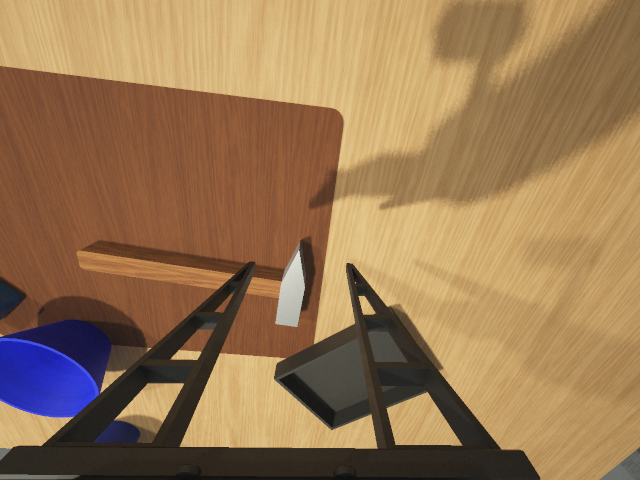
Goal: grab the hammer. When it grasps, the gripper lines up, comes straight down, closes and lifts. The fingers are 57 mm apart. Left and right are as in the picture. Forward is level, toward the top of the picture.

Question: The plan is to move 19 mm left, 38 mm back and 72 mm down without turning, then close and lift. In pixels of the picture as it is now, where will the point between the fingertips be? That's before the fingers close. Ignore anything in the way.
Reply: (288, 261)

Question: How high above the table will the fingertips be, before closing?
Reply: 9 mm

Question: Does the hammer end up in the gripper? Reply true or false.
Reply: true

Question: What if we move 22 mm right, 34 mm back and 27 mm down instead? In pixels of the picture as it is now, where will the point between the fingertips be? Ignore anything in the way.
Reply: (331, 286)

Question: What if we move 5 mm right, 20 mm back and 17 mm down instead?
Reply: (310, 277)

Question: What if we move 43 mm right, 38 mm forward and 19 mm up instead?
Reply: (381, 220)

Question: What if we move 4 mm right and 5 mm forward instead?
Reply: (307, 259)

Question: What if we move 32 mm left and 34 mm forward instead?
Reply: (243, 215)

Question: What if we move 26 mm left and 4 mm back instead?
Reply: (260, 272)

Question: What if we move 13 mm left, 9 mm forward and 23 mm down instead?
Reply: (284, 238)
